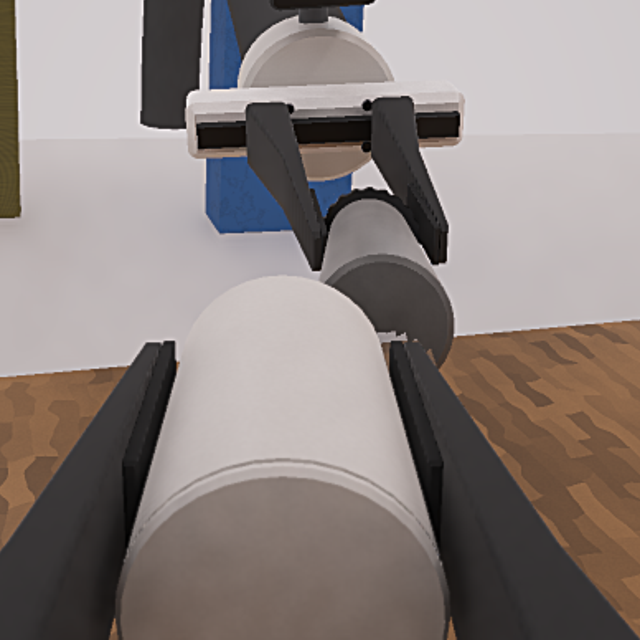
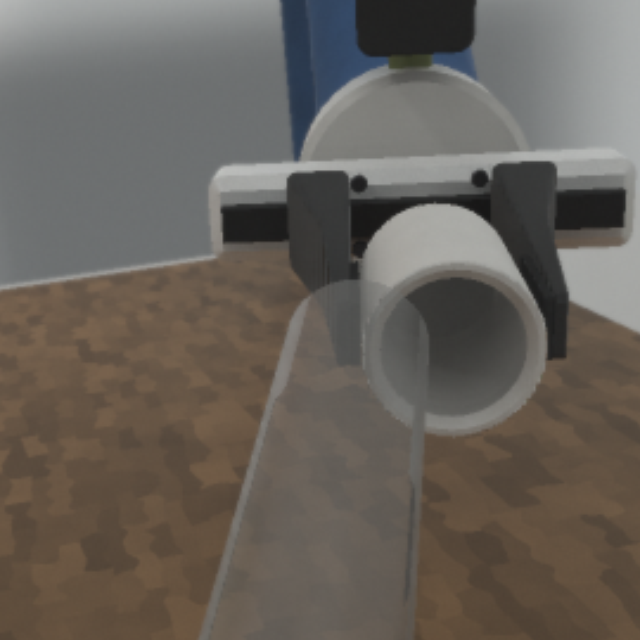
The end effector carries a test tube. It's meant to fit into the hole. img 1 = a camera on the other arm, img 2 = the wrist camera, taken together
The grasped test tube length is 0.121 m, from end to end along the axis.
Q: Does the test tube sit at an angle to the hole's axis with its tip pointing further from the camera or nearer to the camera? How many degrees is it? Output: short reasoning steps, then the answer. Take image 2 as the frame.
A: Tip at (357, 342)
50 mm back along its center line: (331, 495)
If it were straight, that would be at (359, 446)
The difference has a component of 46.2 px further from the camera
At about 6.3 px/mm, that's 46.2 / 6.3 = 7.3 mm
Its rear end leans asin(7.3 / 50) = 8° that way, so its tip points nearer to the camera
Answer: Nearer, 8 deg
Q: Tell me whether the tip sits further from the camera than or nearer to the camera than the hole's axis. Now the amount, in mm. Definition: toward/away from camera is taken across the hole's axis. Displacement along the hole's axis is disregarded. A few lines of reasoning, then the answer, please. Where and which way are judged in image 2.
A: Image 2: tip at (357, 342), hole at (454, 351)
Image 1: tip at (382, 326), hole at (282, 371)
Let g be the gap along the axis, d the offset away from image 2's camera, and s the offset to the right in image 2
s ≈ -17.4 mm
In image 2 it looks -6.3 mm out along the axis: 0.32 g + 0.94 d + 0.11 s = -6.3
In image 1 it looks 7.9 mm out along the axis: 0.44 g - 0.89 d + 0.11 s = 7.9
Solving: g = 7.6 mm, d = -7.3 mm
Answer: Nearer, 7.3 mm
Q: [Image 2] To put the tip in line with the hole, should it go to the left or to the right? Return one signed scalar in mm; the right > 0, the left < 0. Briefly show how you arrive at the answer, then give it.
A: Tip at (357, 342), hole at (454, 351)
Gap along the axis ≈ 7.9 mm
Pushed straight in, it lands at (357, 330)
Its miss has a component of 92.2 px to the left
Scale that way ≈ 5.31 px/mm
Offset = 92.2 / 5.31 = 17.4 mm
Answer: +17.4
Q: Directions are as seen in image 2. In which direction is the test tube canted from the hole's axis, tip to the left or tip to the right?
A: Right
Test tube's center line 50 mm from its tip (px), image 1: (374, 275)
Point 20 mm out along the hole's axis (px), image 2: (463, 387)
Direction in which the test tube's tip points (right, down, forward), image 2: [0.16, -0.51, 0.85]
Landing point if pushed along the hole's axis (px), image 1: (388, 344)
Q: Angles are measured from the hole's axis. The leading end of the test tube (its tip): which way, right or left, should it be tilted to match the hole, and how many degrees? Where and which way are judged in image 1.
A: Right, 4°
